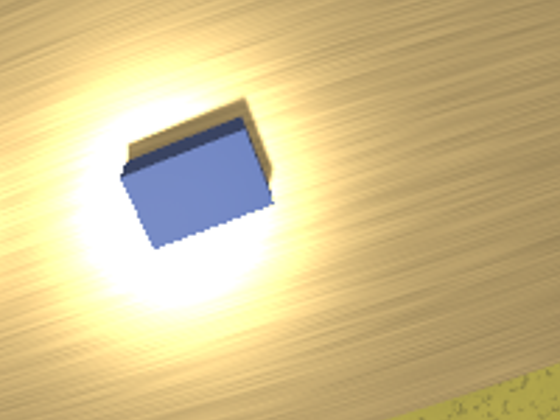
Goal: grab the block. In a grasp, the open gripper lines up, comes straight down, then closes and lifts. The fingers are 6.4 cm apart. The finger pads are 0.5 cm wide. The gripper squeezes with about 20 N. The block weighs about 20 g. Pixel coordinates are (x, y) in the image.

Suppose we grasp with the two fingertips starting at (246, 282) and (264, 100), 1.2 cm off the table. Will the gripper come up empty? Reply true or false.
true
